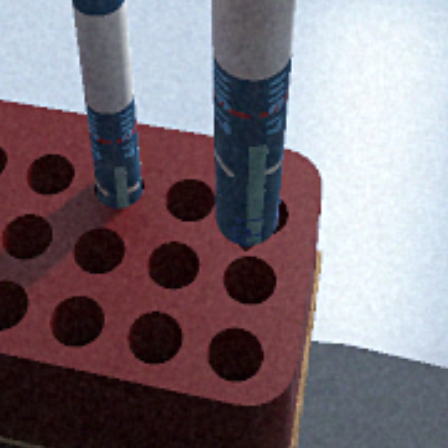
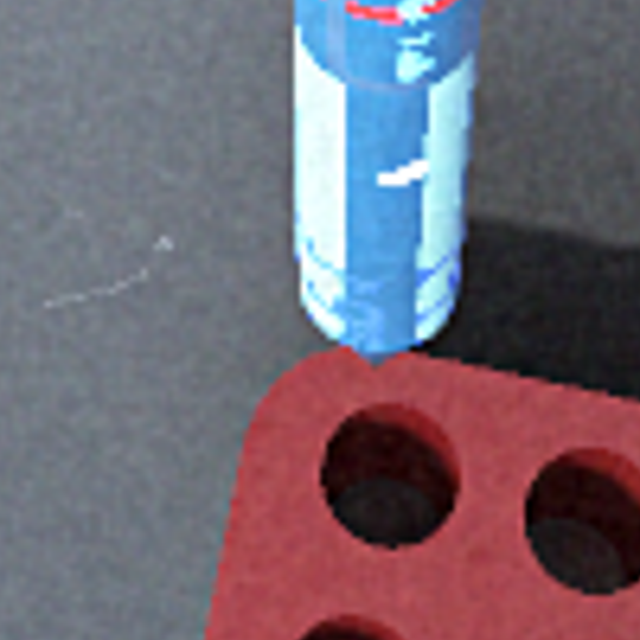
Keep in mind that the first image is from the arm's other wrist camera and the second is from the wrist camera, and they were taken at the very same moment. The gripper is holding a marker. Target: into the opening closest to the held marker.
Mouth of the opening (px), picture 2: [390, 475]
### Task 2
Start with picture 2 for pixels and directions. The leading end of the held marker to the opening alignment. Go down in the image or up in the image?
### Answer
Down
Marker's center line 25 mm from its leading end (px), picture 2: [380, 234]
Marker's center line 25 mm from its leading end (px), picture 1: [247, 200]
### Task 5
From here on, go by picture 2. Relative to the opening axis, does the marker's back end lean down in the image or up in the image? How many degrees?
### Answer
10° up
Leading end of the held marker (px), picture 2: [376, 360]
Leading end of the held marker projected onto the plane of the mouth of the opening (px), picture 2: [368, 462]
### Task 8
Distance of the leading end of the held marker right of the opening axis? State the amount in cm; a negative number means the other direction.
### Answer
-0.2
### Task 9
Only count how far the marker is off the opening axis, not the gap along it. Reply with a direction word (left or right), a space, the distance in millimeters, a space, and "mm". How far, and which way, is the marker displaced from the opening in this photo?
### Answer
left 2 mm
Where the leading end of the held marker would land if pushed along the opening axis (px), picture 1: [244, 358]
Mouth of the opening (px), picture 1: [235, 354]
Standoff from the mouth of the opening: 4.9 cm
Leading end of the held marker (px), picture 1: [245, 248]
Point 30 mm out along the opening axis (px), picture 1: [235, 289]
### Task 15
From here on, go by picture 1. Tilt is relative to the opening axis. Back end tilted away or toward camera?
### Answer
toward
